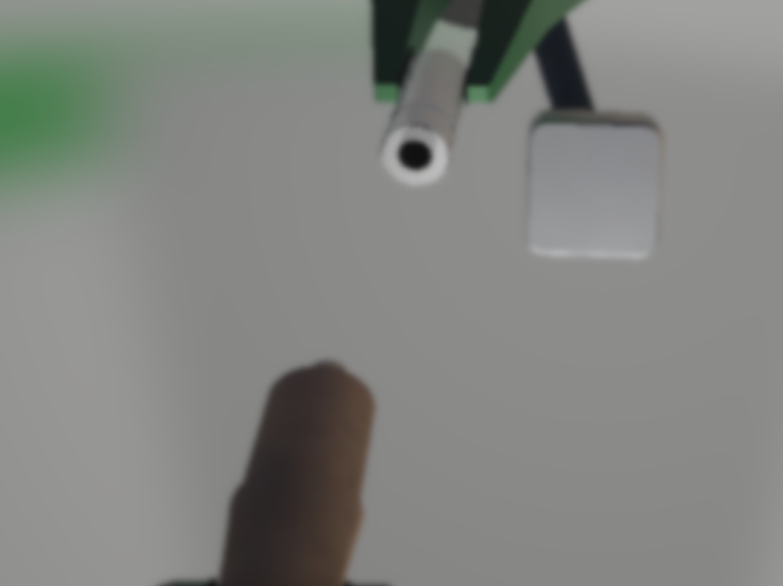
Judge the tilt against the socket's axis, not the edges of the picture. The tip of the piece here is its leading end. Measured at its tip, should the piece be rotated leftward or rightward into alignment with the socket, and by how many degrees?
Rightward, 3.3°

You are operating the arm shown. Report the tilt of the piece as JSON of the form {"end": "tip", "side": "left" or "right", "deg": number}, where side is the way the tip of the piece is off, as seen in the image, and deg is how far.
{"end": "tip", "side": "left", "deg": 3.3}

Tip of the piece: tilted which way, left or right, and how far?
3.3° to the left

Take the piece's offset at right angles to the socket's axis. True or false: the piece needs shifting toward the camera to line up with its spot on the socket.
True

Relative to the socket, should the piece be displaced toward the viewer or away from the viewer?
Toward the viewer

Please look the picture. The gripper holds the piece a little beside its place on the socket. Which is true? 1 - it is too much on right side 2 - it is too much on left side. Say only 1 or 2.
2

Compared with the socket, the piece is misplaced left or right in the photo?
Left
